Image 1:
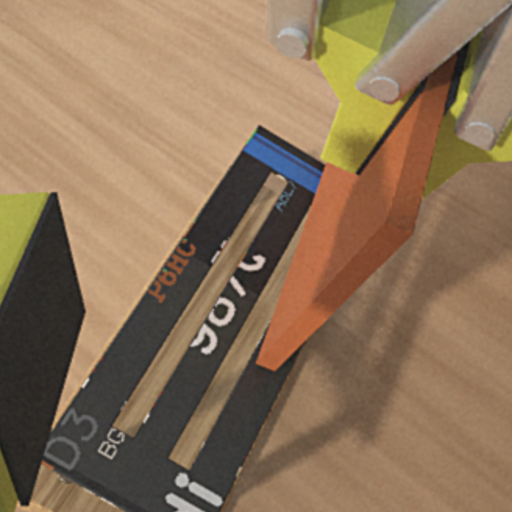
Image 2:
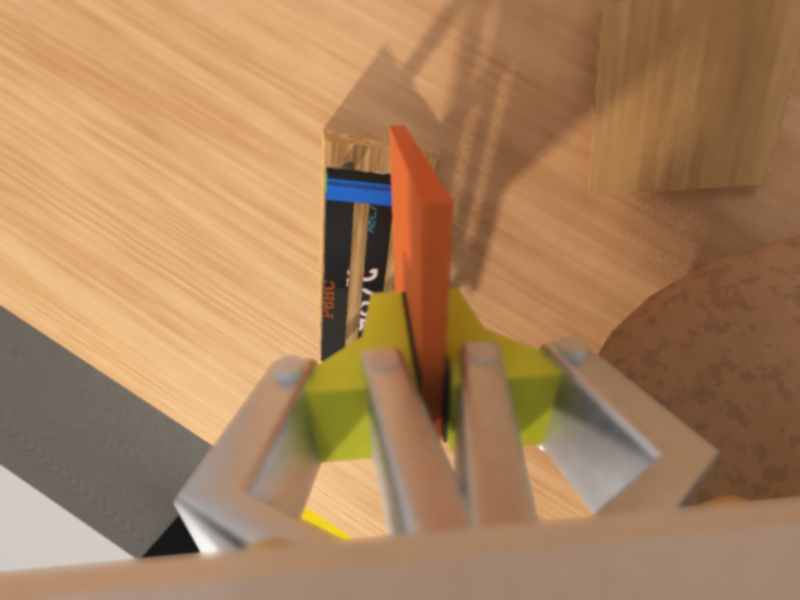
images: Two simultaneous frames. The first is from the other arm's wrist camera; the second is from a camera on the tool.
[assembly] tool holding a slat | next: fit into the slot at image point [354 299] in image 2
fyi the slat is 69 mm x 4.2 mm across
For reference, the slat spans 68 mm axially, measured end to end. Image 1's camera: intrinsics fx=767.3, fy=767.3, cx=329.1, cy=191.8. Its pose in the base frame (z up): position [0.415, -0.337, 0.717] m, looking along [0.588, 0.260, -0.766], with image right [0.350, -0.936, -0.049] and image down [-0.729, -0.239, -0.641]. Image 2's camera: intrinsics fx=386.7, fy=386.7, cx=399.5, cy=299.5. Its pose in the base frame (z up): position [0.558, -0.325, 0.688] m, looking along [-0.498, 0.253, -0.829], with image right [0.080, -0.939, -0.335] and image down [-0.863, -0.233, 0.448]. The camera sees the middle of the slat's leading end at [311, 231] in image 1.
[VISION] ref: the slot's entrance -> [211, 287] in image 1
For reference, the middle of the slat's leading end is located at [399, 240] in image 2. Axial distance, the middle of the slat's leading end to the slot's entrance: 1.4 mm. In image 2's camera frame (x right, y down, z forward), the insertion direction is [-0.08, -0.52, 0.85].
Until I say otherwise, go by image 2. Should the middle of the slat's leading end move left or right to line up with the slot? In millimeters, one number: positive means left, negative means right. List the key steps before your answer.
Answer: Leading end at [399, 240], slot at [354, 299]
Gap along the axis ≈ 1.4 mm
Pushed straight in, it lands at [399, 239]
Its miss has a component of 48.0 px right
Scale that way ≈ 2.93 px/mm
Offset = 48.0 / 2.93 = 16.4 mm
Answer: 16.4

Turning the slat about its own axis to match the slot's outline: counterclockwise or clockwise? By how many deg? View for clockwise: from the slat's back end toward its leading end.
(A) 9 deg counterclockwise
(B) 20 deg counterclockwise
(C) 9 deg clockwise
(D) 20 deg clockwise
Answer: C

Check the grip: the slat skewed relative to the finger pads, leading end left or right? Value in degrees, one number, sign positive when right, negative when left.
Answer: 0

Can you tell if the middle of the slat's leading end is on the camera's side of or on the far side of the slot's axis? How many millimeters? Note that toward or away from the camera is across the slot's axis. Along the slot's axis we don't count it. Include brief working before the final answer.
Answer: Image 2: leading end at [399, 240], slot at [354, 299]
Image 1: leading end at [311, 231], slot at [211, 287]
Let g be the gap along the axis, d the offset away from image 2's camera, and s the offset to the right in image 2
s ≈ 16.4 mm
In image 2 it looks -19.5 mm out along the axis: 0.52 g + 0.85 d - 0.1 s = -19.5
In image 1 it looks 22.0 mm out along the axis: 0.42 g - 0.9 d + 0.1 s = 22.0
Solving: g = 1.5 mm, d = -21.9 mm
Answer: Camera's side, 21.9 mm

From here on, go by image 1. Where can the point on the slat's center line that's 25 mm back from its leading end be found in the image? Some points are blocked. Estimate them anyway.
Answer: [349, 180]

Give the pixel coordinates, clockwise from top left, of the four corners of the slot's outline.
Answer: [273, 168], [289, 178], [133, 437], [112, 425]

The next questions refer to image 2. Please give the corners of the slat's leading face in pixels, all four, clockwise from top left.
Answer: [389, 125], [404, 125], [407, 326], [395, 327]

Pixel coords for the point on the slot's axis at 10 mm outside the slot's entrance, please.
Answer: [353, 314]

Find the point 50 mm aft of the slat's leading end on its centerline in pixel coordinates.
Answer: [418, 333]

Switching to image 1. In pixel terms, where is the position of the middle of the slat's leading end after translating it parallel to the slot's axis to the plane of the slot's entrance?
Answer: [309, 234]
